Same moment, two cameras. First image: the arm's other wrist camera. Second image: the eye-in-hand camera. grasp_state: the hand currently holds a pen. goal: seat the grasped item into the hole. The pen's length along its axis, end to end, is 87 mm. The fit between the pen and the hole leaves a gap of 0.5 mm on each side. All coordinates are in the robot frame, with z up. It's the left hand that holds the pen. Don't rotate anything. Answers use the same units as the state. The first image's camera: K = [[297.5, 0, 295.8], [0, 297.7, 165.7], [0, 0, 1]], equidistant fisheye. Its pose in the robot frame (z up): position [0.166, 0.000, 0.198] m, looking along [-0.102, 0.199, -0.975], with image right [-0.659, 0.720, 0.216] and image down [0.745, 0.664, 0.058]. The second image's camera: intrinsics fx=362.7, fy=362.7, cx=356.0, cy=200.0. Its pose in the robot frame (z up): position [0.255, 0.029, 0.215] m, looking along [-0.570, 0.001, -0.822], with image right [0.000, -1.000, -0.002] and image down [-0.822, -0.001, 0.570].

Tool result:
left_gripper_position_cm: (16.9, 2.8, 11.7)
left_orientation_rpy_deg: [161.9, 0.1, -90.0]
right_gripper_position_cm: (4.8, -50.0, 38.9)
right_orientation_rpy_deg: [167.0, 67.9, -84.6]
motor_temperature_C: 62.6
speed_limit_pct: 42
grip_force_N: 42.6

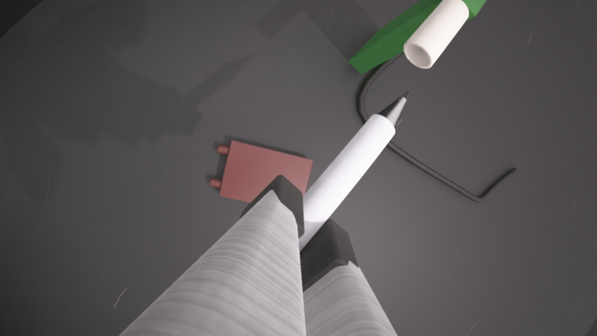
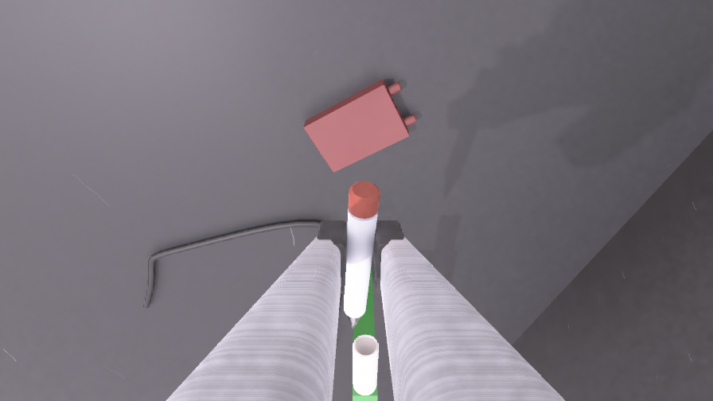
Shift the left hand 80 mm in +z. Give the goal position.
(16.9, 2.8, 19.7)
